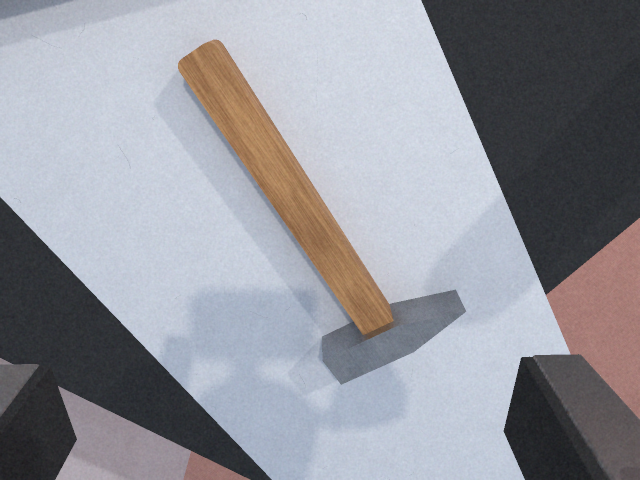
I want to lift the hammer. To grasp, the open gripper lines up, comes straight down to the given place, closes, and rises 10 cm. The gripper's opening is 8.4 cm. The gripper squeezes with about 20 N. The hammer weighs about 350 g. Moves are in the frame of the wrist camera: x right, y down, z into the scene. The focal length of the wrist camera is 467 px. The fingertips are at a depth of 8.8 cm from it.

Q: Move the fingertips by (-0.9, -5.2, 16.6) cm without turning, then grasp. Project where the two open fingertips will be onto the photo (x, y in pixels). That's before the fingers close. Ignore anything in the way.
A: (215, 201) and (369, 198)

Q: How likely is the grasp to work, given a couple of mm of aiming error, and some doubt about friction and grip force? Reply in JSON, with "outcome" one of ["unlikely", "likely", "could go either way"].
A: {"outcome": "could go either way"}

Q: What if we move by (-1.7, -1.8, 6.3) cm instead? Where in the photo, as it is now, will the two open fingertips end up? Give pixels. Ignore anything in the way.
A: (121, 279) and (380, 274)

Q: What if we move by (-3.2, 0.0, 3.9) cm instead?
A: (27, 353) and (336, 347)

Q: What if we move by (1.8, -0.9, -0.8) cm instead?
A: (142, 364) and (631, 355)
